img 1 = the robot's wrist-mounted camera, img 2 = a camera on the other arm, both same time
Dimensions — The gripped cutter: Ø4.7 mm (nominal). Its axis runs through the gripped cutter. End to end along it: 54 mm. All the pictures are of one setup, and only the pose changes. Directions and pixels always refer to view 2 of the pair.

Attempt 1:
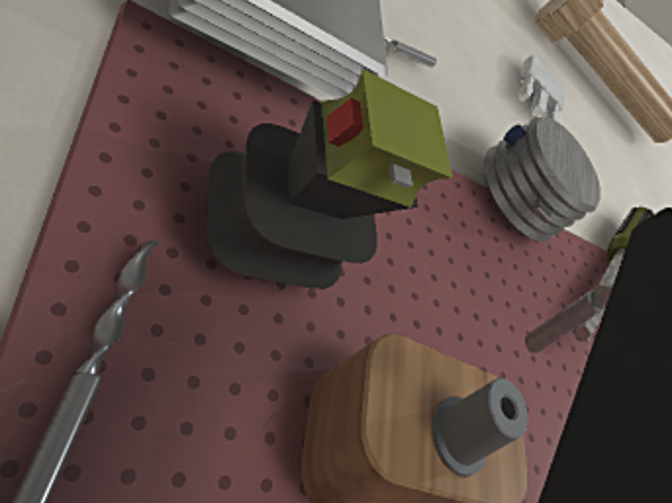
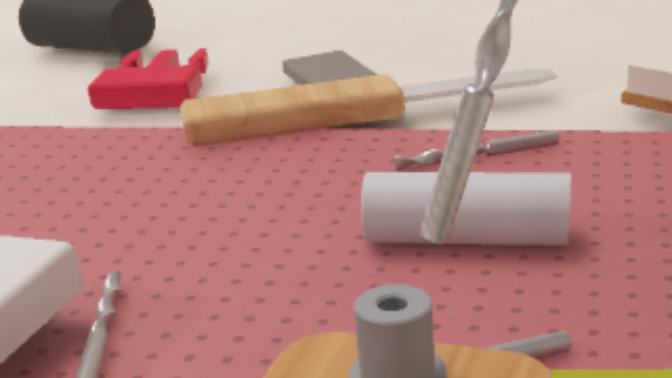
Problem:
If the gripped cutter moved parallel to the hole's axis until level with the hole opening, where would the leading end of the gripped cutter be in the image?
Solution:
(436, 321)

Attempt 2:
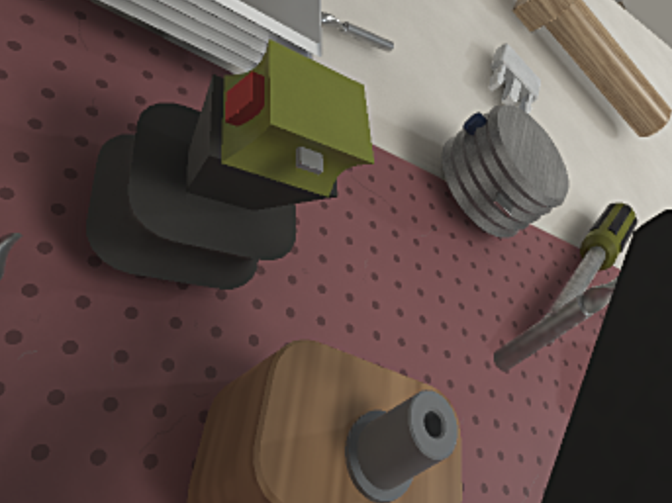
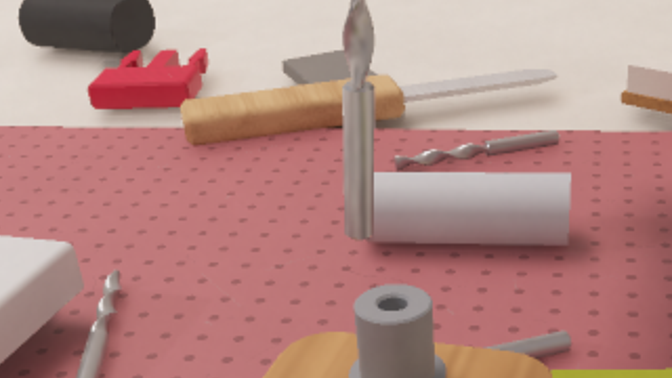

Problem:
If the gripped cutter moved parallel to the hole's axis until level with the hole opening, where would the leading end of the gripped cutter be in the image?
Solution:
(366, 319)

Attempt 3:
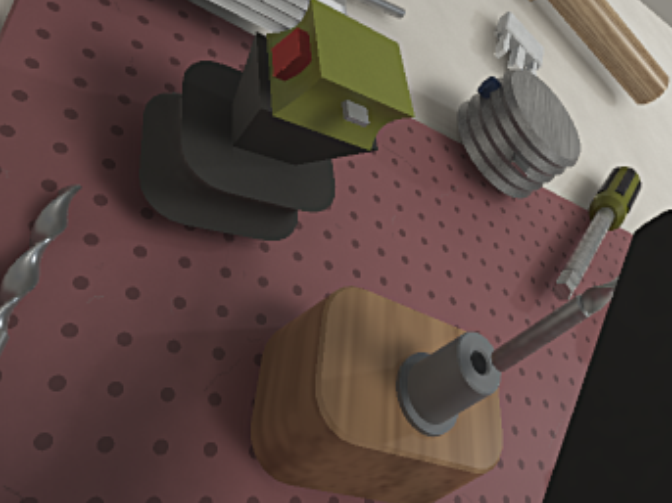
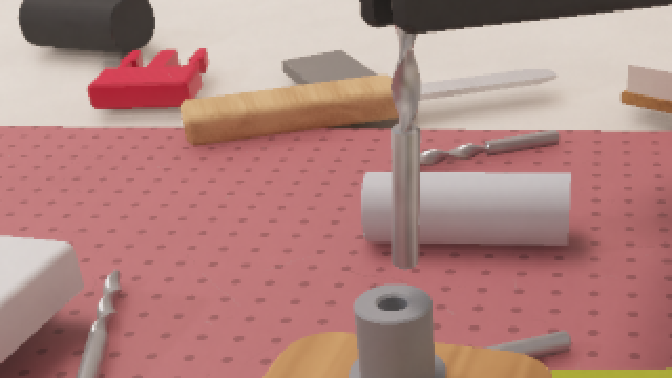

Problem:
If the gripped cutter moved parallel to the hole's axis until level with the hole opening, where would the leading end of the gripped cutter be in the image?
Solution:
(407, 293)

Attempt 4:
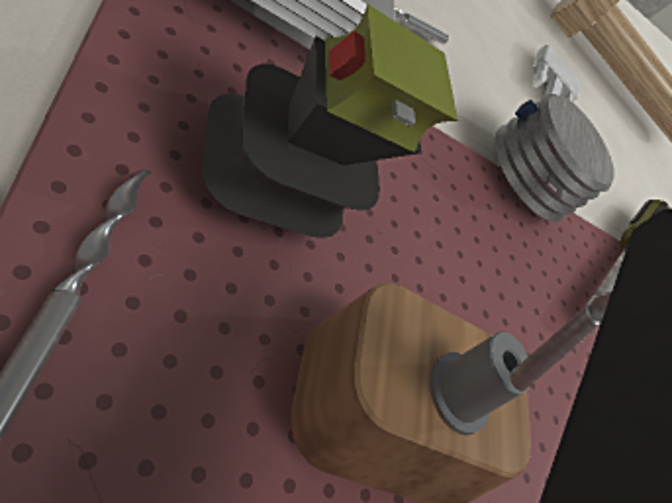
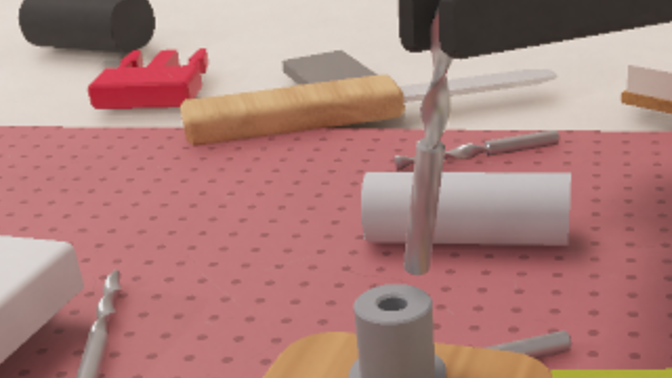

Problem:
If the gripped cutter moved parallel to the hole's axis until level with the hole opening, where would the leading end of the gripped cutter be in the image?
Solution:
(417, 284)

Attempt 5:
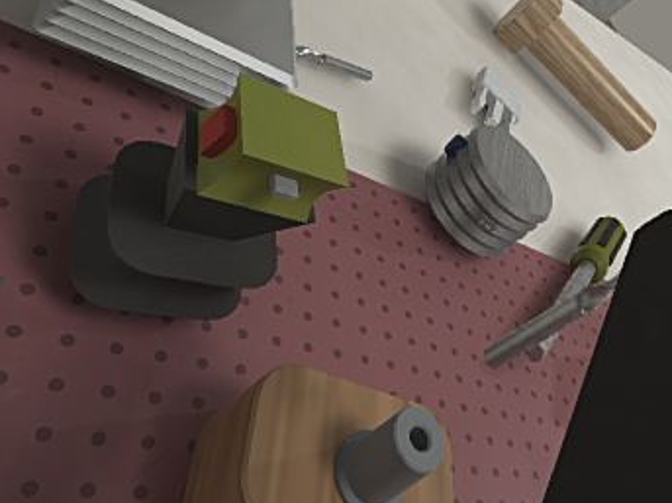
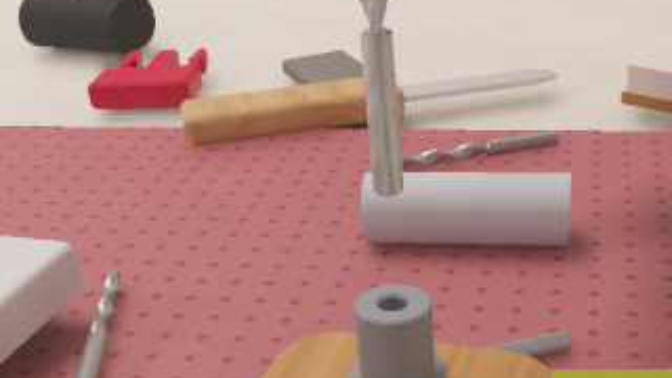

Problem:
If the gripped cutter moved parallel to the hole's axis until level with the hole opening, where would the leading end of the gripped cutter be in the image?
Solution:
(396, 315)

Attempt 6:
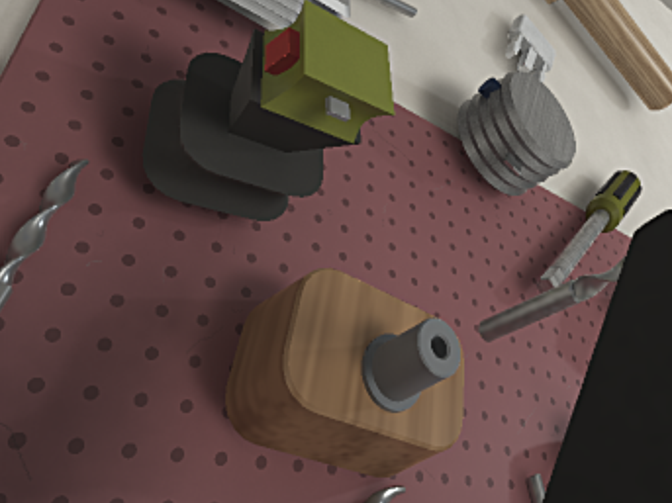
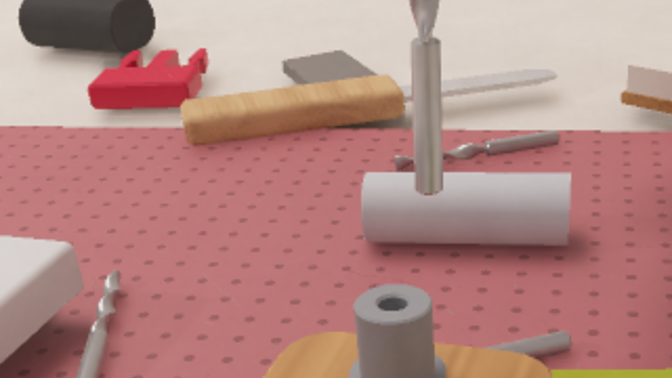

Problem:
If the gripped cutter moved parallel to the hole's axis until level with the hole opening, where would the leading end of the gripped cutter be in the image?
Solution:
(433, 287)
